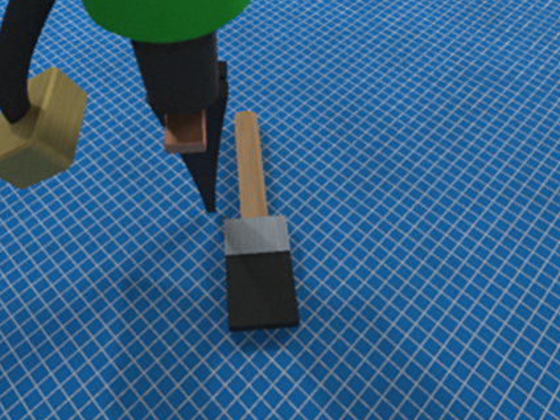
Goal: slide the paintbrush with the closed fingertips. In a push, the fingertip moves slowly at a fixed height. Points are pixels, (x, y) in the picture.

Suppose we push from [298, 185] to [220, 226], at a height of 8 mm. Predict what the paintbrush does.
It slides, and turns counterclockwise by about 20° (seen from above).
